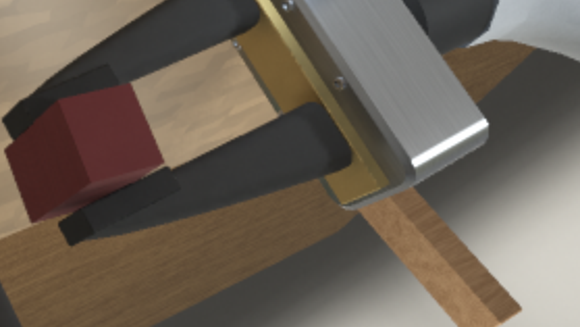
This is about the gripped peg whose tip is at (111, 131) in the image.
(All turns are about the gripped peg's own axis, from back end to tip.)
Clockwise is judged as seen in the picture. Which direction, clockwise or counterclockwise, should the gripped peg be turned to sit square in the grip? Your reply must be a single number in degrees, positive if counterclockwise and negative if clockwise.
8.8

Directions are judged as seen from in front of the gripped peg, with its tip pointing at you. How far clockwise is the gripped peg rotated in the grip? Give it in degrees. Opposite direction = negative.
8.8
